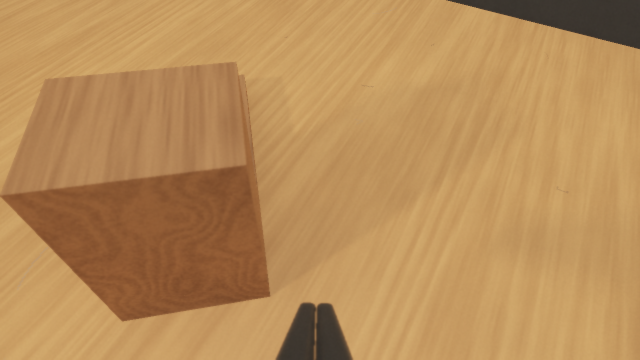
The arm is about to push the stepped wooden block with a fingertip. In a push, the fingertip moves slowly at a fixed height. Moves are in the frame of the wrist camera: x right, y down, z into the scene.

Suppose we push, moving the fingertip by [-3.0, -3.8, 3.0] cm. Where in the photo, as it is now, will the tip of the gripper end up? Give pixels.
[223, 166]

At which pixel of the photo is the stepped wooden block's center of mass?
[181, 183]

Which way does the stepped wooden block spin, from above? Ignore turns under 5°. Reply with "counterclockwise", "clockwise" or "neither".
counterclockwise
